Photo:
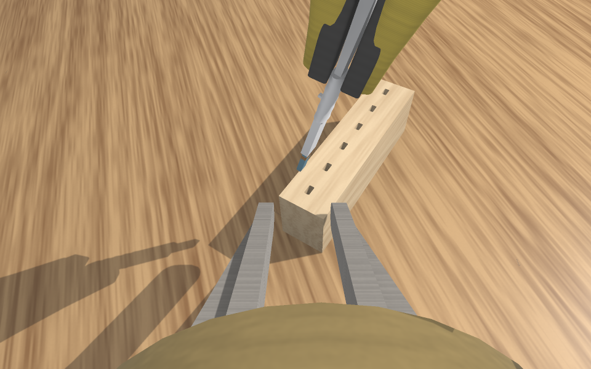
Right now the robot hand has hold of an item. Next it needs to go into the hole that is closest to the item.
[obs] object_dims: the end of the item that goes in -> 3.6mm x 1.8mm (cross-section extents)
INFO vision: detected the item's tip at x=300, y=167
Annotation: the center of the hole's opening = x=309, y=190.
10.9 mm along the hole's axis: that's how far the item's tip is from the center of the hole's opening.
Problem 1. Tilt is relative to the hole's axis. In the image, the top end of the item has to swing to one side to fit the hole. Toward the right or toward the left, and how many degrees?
Toward the left, 16°
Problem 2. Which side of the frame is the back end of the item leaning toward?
Right
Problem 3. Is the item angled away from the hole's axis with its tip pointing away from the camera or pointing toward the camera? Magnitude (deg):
Away, 2 degrees
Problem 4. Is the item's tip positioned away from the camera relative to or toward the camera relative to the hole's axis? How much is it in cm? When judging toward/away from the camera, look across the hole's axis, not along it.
Away, 0.13 cm
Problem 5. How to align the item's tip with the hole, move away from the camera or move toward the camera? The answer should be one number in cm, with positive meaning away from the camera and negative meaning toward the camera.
-0.13
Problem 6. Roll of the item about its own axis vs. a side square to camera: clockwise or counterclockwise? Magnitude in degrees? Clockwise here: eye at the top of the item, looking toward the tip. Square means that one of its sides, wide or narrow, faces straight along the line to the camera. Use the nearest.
Unclear from this view: probably between 22 degrees clockwise and 7 degrees counterclockwise. I'd look again from closer, or from another side.
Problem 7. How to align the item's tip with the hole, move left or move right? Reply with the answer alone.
Right
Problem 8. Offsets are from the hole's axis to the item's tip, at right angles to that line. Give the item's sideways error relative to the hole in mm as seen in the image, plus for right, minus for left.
-2.8 mm
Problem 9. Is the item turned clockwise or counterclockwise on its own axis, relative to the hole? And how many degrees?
Hard to tell from this view: probably between 18 degrees clockwise and 11 degrees counterclockwise. A closer look or another angle would help.
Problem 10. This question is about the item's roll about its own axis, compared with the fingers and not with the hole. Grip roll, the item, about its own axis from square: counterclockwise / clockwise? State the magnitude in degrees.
Hard to tell from this view: probably between 31 degrees clockwise and 1 degree clockwise. A closer look or another angle would help.
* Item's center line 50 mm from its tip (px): x=353, y=40
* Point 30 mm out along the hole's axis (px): x=308, y=129
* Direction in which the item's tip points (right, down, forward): [-0.24, 0.57, 0.79]
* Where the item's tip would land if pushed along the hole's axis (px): x=301, y=187
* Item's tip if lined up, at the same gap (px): x=309, y=170
